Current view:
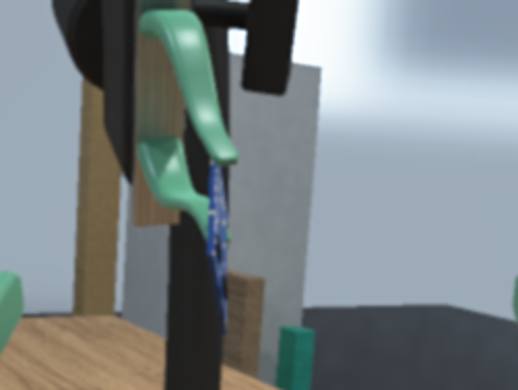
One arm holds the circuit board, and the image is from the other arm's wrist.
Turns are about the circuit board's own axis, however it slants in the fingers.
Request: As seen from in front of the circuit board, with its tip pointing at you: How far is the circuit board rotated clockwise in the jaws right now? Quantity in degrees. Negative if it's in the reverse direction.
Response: -12
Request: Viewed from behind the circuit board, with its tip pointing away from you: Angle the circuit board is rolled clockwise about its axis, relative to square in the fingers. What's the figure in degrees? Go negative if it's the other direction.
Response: 12
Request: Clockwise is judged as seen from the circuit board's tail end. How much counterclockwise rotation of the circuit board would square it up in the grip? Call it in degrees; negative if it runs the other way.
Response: 12
